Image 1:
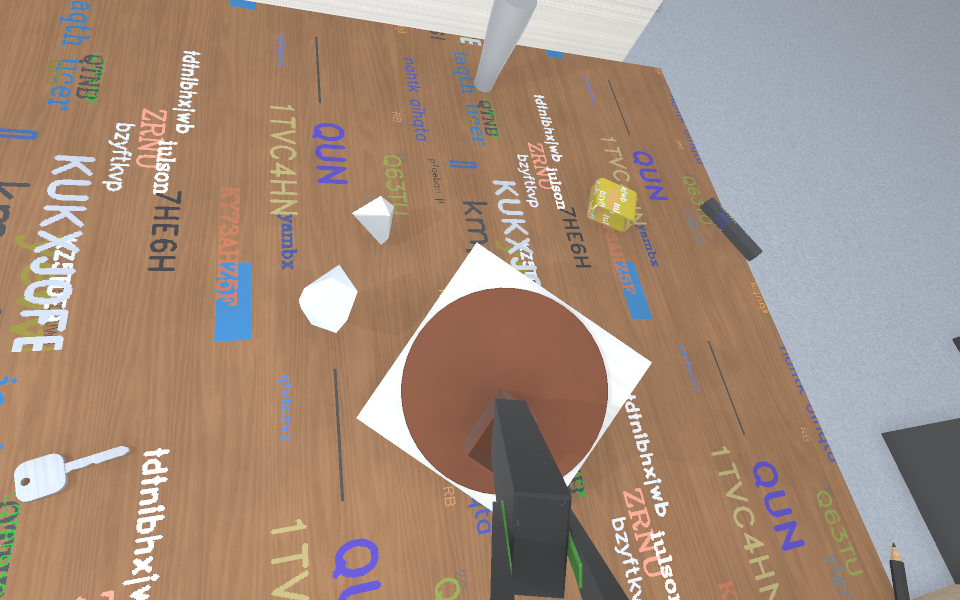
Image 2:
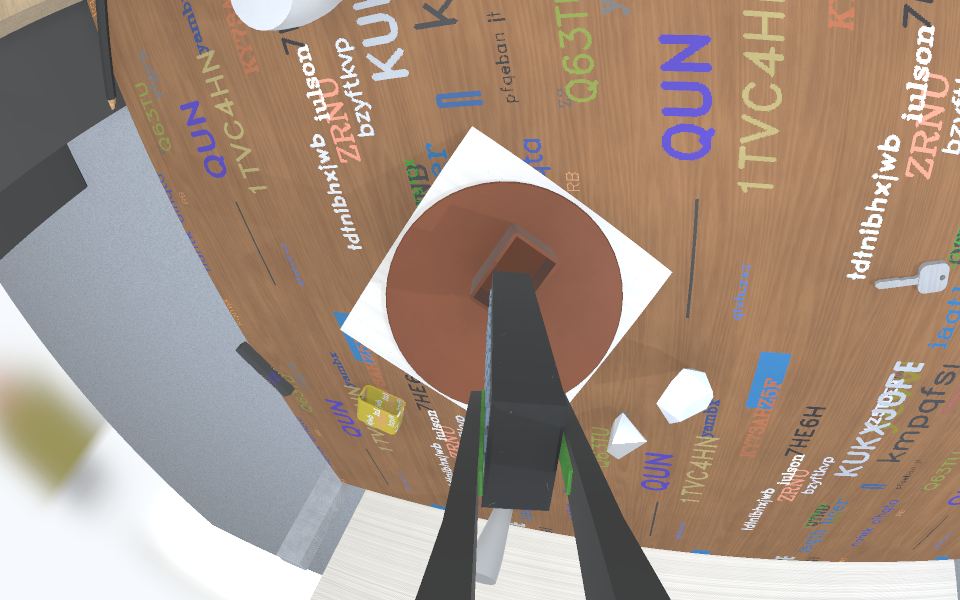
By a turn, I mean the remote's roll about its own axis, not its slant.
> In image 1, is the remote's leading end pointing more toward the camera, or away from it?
Away

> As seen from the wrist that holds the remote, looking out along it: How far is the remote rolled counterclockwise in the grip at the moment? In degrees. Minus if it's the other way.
-4.4

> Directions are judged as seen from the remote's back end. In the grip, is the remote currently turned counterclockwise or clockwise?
Clockwise

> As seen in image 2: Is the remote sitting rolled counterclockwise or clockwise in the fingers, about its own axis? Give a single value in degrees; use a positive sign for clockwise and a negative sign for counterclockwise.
+4.4
